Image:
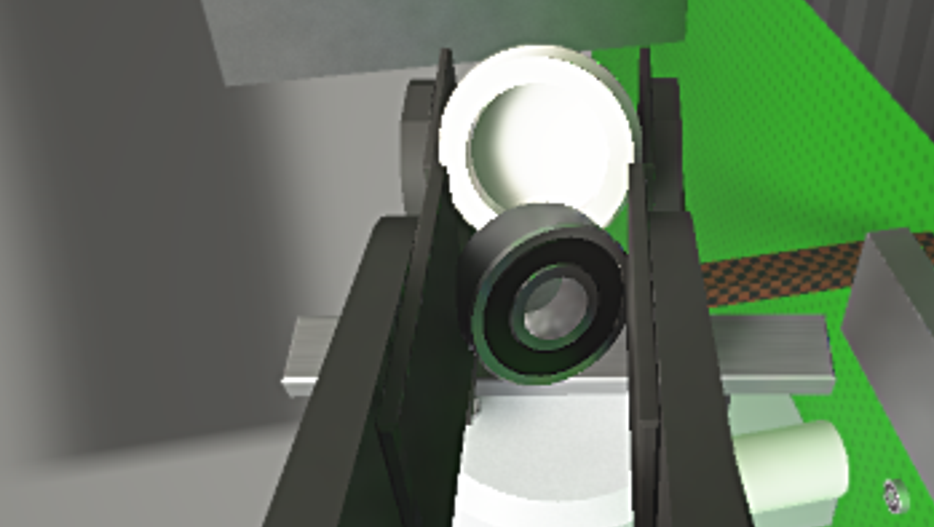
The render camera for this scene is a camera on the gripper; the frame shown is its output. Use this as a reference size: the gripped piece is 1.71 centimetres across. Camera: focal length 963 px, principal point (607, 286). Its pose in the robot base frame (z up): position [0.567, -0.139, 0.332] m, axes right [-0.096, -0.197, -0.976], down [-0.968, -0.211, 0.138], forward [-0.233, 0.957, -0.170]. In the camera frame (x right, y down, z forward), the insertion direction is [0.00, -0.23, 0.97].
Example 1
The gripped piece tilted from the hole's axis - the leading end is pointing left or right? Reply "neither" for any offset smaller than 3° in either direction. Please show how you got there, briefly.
Leading end at (531, 283)
10 mm back along its center line: (576, 330)
If it were straight, that would be at (523, 309)
The difference has a component of 51.5 px right
At about 11.25 px/mm, that's 51.5 / 11.25 = 4.6 mm
Its rear end leans asin(4.6 / 10) = 27° that way, so its leading end points left
Answer: left

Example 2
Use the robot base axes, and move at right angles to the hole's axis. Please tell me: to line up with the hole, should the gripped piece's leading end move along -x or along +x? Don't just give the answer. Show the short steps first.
Move right ≈ -1.3 mm, along [-0.10, -0.19, -0.98]
Move down in the image ≈ -9.5 mm, along [-1.00, 0.02, 0.09]
x: -1.3 × -0.1 + -9.5 × -1.0 = 9.6 mm
Answer: +x

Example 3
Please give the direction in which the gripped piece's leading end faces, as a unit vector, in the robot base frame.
[0.28, 0.92, 0.26]

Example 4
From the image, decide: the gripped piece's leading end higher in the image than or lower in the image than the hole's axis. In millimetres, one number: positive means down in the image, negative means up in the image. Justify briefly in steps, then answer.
Leading end at (531, 283), hole at (536, 156)
Gap along the axis ≈ 27.6 mm
Pushed straight in, it lands at (548, 232)
Its miss has a component of 76.1 px down in the image
Scale that way ≈ 7.97 px/mm
Offset = 76.1 / 7.97 = 9.5 mm
Answer: 9.5

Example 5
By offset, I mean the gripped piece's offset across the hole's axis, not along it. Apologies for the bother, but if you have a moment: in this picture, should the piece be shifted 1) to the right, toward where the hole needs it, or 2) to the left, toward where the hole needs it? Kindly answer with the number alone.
2

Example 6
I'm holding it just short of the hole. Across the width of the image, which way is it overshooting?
To the right.

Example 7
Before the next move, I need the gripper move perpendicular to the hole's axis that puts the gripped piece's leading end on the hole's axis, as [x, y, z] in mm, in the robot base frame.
[9.6, 0.1, 0.3]

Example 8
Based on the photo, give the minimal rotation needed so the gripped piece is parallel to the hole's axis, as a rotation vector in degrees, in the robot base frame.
[-26, 3, 17]

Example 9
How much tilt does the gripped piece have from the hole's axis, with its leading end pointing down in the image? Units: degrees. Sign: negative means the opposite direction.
-14

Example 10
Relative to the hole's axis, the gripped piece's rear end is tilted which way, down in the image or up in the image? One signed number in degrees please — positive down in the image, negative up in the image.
14

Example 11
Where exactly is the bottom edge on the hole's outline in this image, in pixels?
(538, 227)

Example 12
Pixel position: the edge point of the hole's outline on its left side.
(464, 156)

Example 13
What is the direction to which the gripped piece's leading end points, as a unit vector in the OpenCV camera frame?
[-0.46, -0.43, 0.78]

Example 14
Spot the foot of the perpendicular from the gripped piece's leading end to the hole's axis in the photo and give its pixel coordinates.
(517, 185)
